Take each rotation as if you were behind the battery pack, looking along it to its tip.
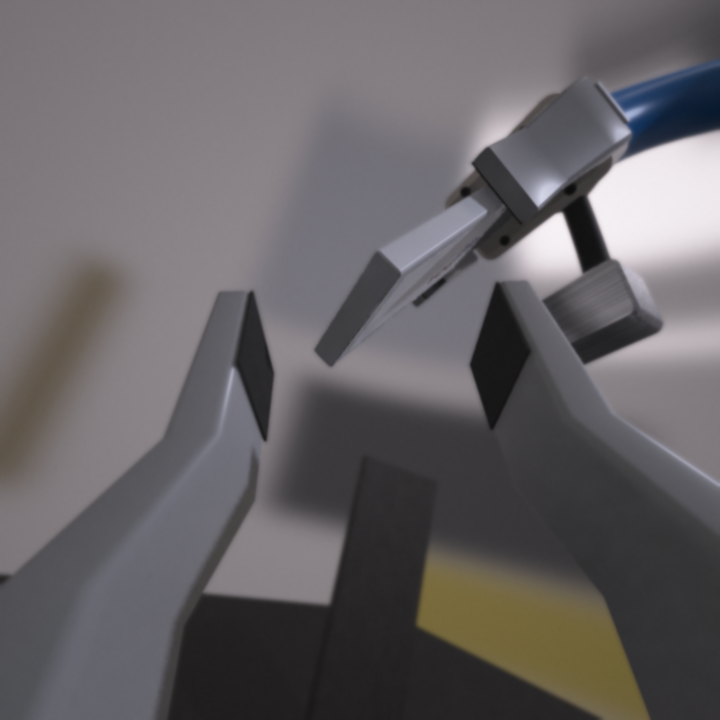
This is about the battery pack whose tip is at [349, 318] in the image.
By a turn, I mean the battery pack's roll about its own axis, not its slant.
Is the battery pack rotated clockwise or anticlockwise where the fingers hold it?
clockwise
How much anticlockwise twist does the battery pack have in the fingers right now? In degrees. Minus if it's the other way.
-8
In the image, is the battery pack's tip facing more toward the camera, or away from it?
toward
